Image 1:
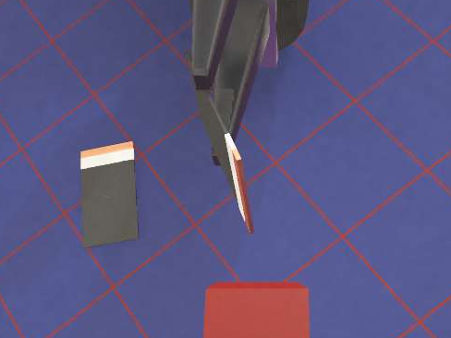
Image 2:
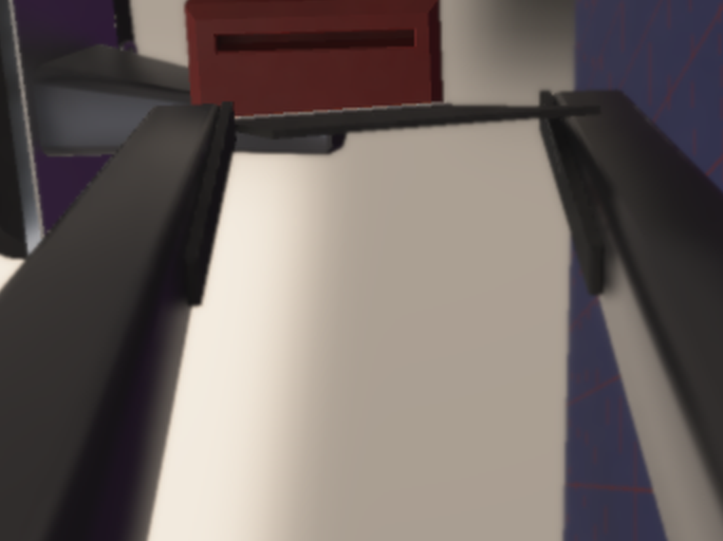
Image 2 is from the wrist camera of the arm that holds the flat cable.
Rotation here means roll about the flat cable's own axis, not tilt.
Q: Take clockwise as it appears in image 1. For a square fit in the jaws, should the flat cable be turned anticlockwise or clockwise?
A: Anticlockwise
